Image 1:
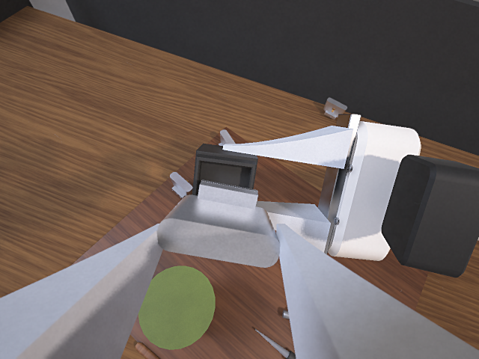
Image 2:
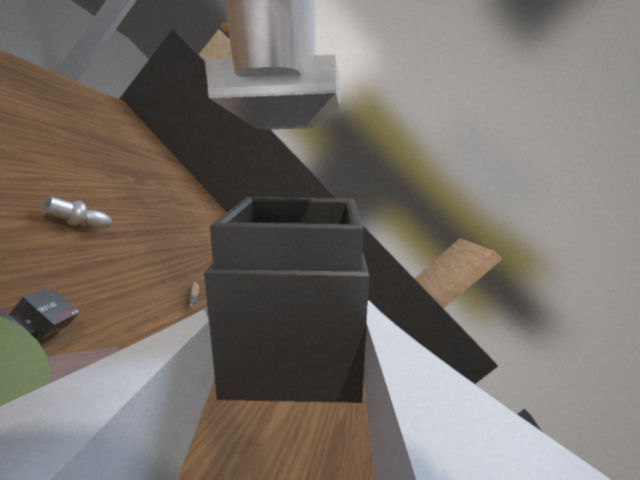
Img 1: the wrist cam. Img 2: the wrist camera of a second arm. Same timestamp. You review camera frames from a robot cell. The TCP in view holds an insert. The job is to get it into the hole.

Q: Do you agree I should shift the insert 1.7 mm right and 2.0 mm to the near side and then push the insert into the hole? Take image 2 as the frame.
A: No. That move goes the wrong way. Swing the insert's tail end 2° right and 2° to the near side, pivoting on its leading end. Turn it 3° counterclockwise, as seen from its tail end. Move the insert 1.7 mm right and 2.0 mm to the far side. Then guide it straight in.

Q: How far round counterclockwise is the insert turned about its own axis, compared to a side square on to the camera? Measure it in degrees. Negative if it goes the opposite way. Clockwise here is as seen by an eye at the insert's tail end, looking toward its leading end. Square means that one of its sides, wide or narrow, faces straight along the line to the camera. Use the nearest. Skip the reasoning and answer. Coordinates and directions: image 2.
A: -11

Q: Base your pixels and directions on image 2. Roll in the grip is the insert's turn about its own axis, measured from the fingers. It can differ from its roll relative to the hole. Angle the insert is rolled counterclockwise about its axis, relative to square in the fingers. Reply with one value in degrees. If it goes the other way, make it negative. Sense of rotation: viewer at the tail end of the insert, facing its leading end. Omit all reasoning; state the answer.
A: -11
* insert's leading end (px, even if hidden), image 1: (225, 205)
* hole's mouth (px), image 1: (223, 189)
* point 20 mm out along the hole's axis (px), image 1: (221, 202)
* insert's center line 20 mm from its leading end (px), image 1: (222, 226)
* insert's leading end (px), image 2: (285, 127)
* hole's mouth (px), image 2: (294, 209)
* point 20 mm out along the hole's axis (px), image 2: (293, 122)
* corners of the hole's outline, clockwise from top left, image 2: (224, 221), (252, 198), (346, 199), (351, 223)
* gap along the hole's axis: 18.9 mm
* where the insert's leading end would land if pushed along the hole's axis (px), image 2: (287, 210)
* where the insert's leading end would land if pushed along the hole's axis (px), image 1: (226, 192)

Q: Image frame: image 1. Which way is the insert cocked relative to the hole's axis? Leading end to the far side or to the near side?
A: near side

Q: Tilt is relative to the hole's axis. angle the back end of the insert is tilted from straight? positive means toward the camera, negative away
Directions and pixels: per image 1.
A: -2°
